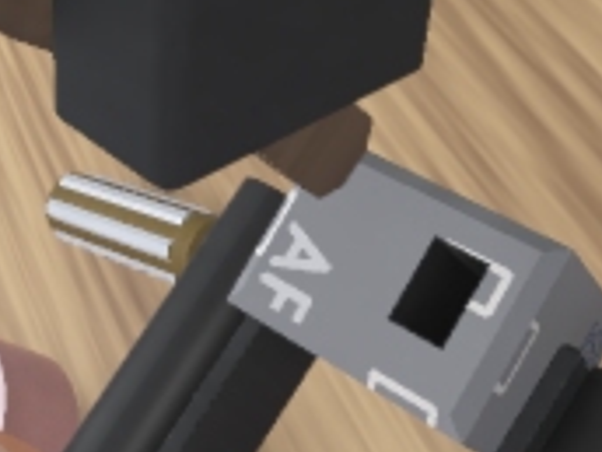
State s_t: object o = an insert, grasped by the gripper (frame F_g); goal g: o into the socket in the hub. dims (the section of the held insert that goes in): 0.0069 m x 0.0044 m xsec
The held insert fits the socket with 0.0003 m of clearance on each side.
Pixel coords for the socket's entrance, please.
(438, 292)
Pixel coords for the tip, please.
(344, 163)
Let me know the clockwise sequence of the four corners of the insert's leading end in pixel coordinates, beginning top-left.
(346, 140), (366, 152), (342, 187), (322, 174)
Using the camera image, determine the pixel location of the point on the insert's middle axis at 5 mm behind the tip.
(316, 139)
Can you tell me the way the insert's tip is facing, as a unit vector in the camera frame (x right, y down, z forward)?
[0.54, 0.38, 0.76]
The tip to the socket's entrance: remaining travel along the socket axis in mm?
9 mm
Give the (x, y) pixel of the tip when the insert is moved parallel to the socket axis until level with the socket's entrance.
(381, 198)
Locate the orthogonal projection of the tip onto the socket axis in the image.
(403, 262)
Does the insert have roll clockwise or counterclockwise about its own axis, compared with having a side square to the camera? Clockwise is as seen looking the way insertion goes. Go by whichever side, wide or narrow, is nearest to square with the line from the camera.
counterclockwise
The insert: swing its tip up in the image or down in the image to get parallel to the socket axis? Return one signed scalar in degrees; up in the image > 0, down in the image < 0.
+2
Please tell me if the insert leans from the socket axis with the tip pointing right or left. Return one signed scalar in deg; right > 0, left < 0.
+3
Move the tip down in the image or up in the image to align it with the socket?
down
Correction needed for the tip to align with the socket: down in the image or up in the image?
down
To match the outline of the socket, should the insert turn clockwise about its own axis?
no
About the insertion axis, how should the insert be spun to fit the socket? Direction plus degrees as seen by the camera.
CCW 5°
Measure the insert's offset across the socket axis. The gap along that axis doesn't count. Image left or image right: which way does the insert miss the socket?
Image left
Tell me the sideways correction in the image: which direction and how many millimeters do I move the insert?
Right, 4 mm
